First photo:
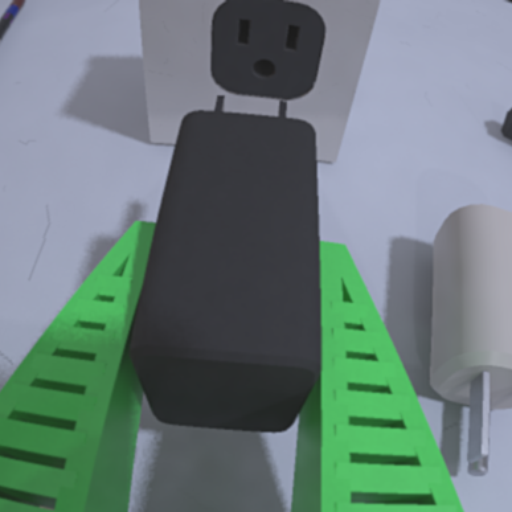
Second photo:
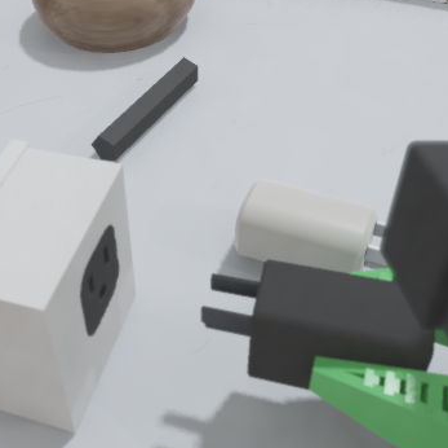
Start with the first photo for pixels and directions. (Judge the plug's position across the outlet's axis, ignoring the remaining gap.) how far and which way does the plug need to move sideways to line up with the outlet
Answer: 1 mm right

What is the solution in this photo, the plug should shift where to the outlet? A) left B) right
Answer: B

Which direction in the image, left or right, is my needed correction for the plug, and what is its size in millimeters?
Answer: Right, 1 mm

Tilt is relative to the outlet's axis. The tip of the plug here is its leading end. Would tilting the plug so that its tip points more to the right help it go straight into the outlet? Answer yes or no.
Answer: yes

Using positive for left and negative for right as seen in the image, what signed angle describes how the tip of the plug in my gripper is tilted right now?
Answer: 2°
